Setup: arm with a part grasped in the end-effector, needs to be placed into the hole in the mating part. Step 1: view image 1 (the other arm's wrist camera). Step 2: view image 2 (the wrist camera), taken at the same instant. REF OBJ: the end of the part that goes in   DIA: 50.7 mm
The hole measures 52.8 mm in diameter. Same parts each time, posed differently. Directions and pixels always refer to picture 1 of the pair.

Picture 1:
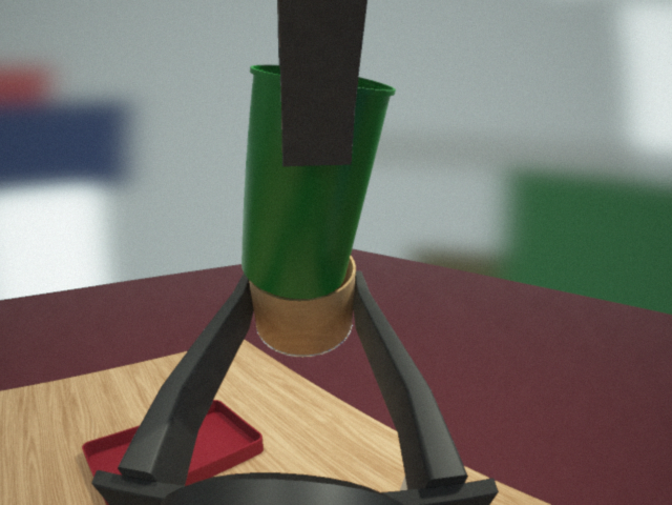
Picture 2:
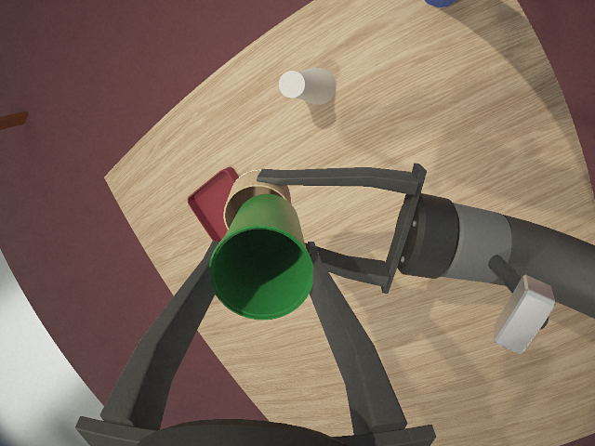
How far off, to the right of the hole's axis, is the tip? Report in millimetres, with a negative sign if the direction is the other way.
-4
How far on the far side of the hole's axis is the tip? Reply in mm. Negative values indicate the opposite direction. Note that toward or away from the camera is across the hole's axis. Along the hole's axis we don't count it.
-8
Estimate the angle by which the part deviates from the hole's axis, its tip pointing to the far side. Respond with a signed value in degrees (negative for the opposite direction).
-0.5
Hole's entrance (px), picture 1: (301, 266)
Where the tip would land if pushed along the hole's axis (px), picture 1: (294, 275)

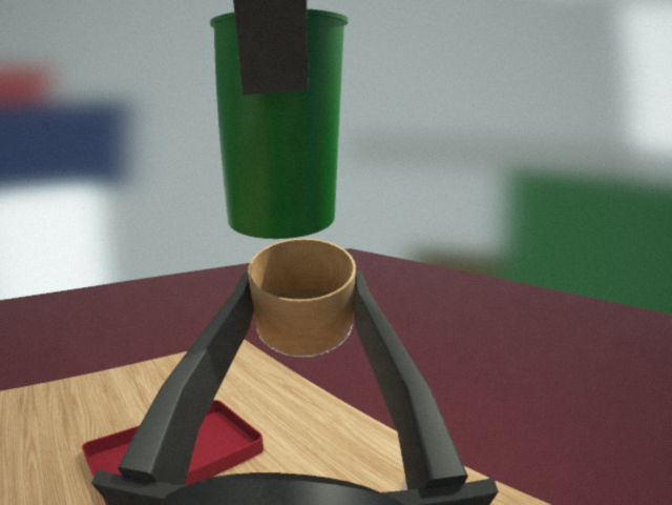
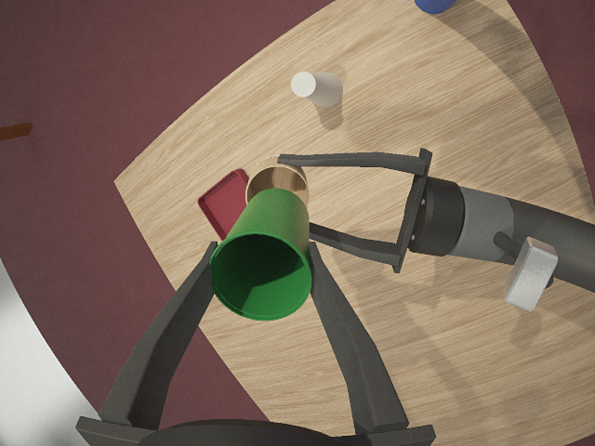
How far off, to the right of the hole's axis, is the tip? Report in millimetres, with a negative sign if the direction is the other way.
-9
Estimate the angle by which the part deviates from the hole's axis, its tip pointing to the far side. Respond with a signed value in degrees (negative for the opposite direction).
-5.7
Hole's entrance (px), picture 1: (301, 266)
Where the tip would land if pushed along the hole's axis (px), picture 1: (284, 266)

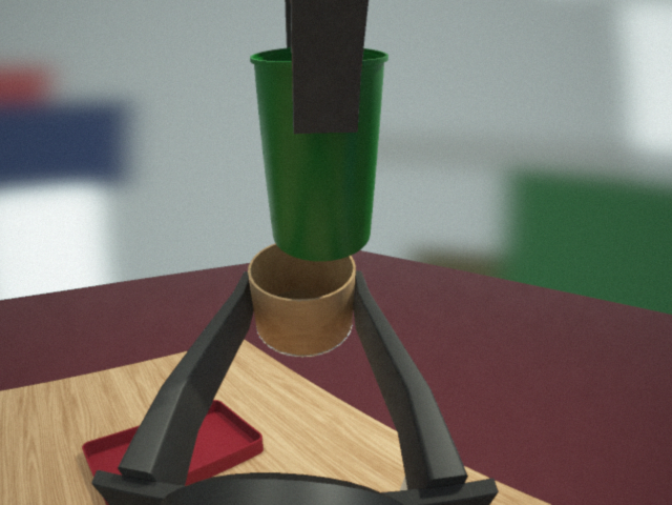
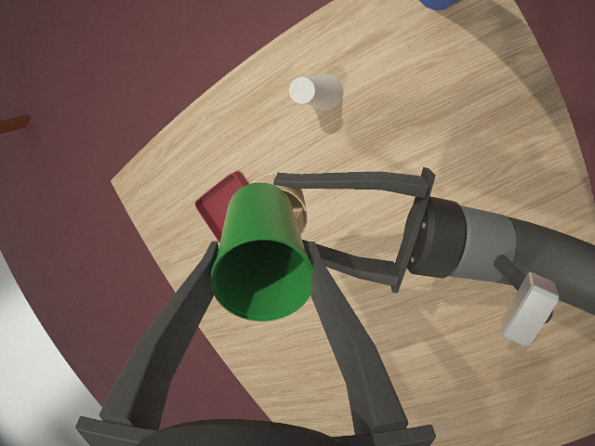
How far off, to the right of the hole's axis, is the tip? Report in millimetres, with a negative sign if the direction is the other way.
+11
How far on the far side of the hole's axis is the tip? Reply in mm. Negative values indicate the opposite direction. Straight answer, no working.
+12
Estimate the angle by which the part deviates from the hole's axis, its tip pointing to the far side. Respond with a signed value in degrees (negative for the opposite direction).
+4.1
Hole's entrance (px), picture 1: (301, 266)
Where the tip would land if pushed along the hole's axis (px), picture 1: (321, 253)

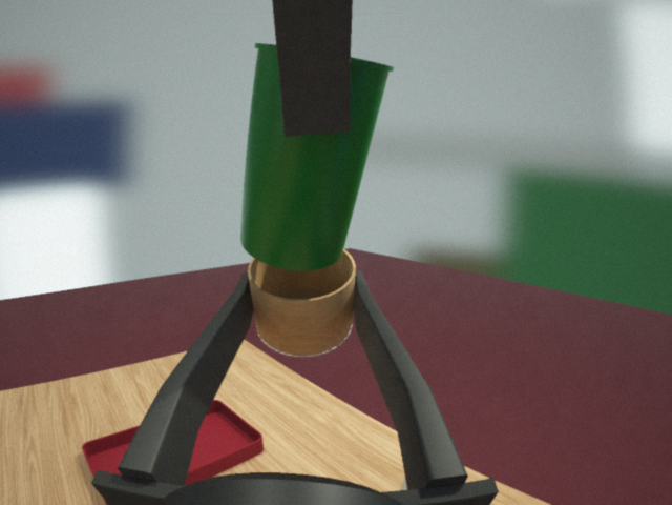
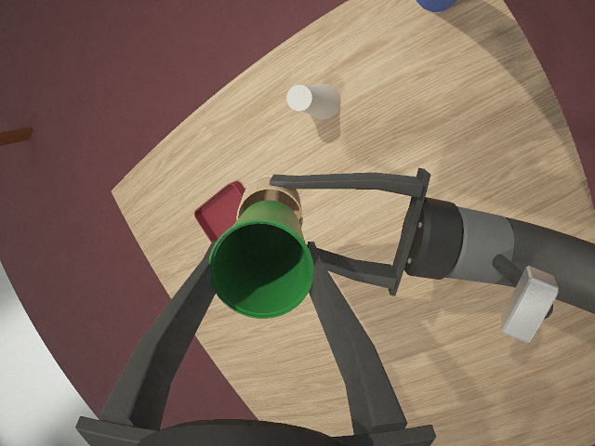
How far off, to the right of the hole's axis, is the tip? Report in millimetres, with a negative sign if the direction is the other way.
-4
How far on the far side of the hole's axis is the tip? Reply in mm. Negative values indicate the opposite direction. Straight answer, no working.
0
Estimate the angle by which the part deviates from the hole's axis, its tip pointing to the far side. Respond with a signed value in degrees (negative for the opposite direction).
-1.3
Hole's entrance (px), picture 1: (301, 266)
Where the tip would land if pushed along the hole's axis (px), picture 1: (293, 266)

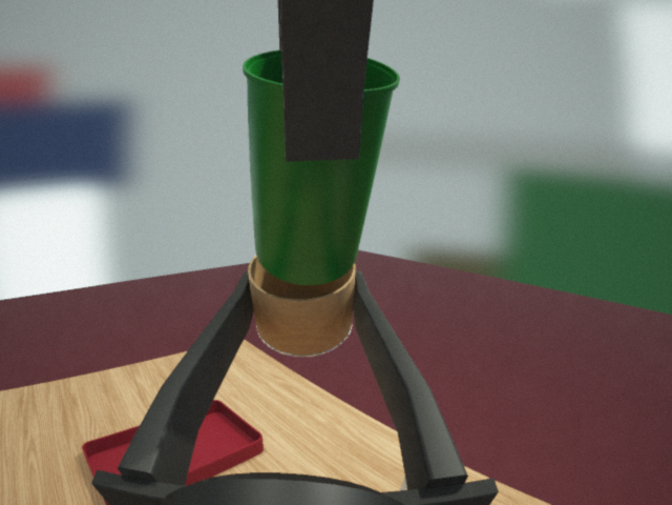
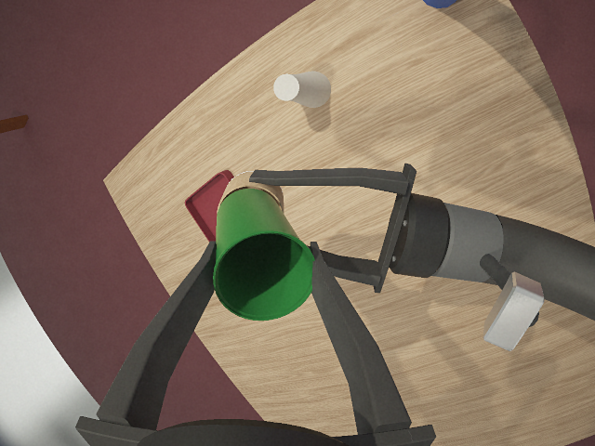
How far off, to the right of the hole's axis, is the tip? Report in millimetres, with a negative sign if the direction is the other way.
+3
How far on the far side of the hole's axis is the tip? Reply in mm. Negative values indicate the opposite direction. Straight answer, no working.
0
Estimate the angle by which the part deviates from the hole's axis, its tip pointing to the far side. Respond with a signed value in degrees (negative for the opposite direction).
+10.6
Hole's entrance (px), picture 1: (301, 266)
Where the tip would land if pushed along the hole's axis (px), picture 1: (307, 265)

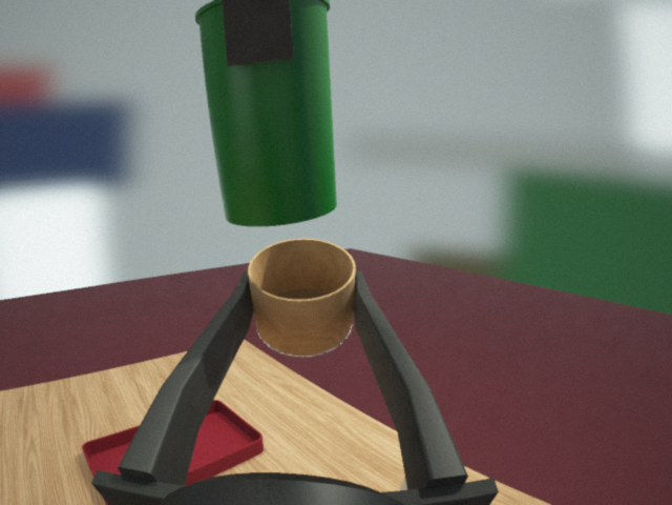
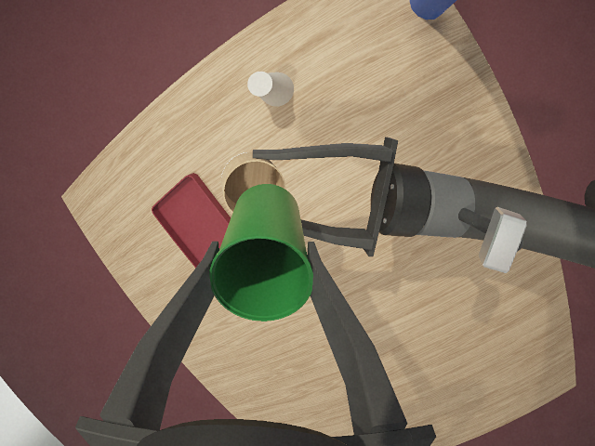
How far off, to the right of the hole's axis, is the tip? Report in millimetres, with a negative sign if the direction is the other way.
-9
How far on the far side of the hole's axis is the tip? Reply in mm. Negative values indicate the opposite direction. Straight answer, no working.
-5
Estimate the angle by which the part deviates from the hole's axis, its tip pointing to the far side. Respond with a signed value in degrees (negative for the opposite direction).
-11.8
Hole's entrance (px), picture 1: (301, 266)
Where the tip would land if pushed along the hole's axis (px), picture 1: (285, 272)
